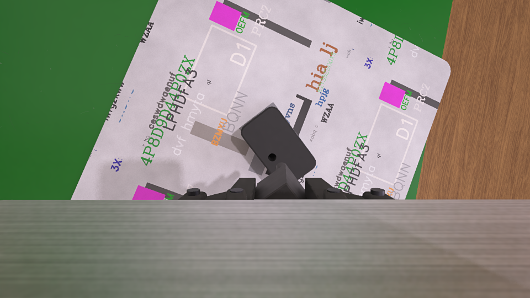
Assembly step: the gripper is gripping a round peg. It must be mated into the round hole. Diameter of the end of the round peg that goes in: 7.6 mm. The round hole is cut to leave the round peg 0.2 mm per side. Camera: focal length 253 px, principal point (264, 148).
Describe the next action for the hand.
Swing the round peg's rear end 3° to the right and 4° toward the top of the picture, pivoting on its tip. Move the round peg 4 mm to the left and 6 mm toward the bottom of the picture. Then slide it straight in.

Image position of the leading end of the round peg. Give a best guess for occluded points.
(281, 167)

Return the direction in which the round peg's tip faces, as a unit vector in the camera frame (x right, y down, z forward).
[0.07, -0.19, 0.98]

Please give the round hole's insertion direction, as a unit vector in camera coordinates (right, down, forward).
[0.01, -0.12, 0.99]

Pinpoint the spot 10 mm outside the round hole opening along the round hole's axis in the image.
(272, 159)

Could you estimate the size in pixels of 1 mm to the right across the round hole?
1.0

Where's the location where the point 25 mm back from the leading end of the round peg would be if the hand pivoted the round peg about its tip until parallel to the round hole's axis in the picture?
(284, 176)

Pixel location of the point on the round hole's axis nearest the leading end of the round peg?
(274, 176)

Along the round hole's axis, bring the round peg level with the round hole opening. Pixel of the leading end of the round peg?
(276, 151)
